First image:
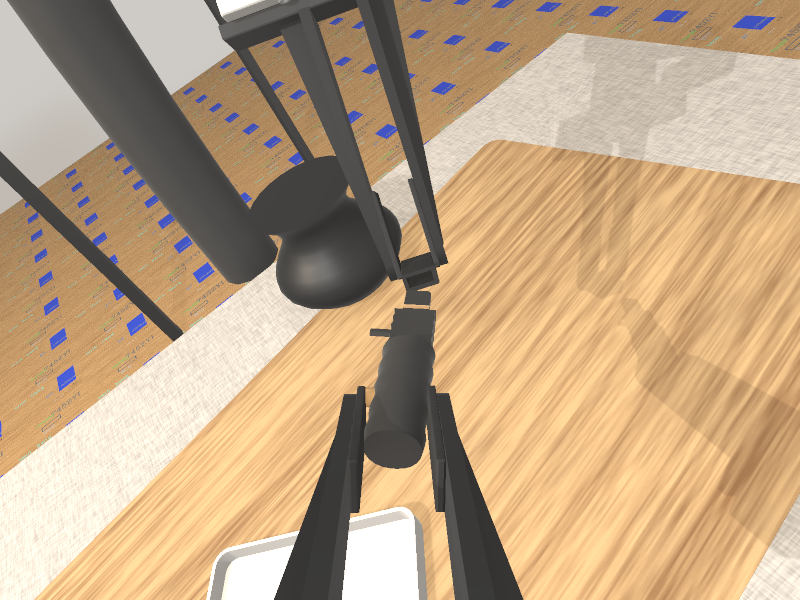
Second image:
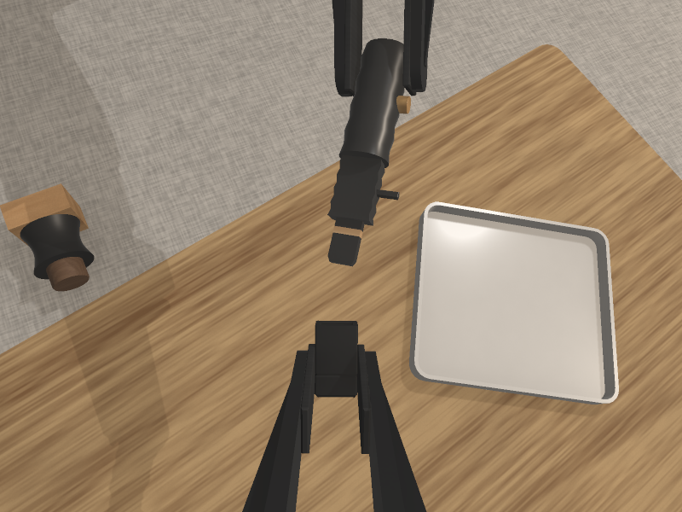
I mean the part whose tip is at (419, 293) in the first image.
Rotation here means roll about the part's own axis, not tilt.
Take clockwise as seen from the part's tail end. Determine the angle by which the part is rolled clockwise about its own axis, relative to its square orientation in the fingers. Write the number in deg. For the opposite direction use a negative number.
-1
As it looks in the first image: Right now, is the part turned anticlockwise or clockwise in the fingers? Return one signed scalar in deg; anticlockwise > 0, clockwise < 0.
1
